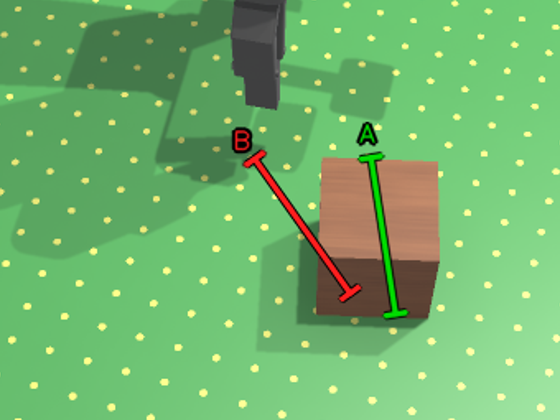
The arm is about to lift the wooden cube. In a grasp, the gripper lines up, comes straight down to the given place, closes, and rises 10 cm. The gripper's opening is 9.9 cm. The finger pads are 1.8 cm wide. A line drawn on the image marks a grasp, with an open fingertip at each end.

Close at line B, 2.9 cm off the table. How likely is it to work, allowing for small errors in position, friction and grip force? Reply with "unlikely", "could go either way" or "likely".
unlikely
